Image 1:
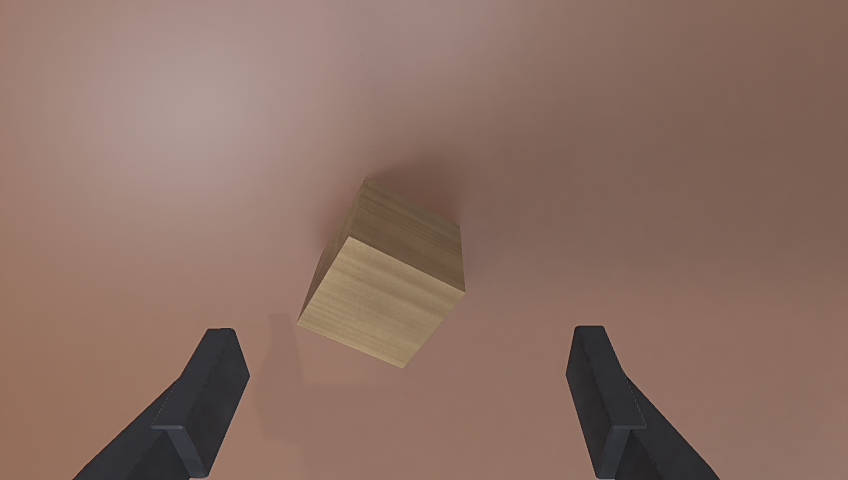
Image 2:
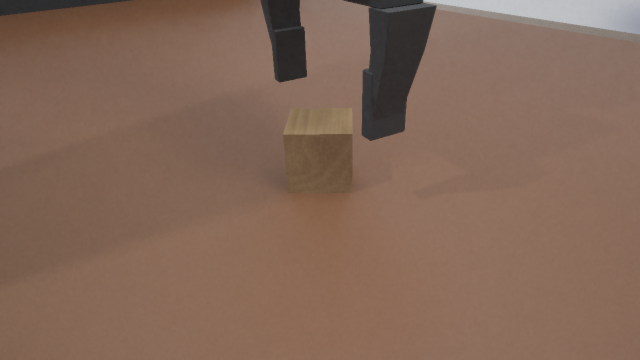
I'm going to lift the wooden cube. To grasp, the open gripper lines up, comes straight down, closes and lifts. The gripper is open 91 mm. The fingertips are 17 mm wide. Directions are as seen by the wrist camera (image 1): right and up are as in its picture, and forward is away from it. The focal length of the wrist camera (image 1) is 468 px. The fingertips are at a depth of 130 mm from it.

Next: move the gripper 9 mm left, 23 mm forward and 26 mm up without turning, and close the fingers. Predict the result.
It's held firmly, and lifts cleanly.

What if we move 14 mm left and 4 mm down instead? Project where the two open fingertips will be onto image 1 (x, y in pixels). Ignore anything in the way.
(192, 366) and (516, 364)
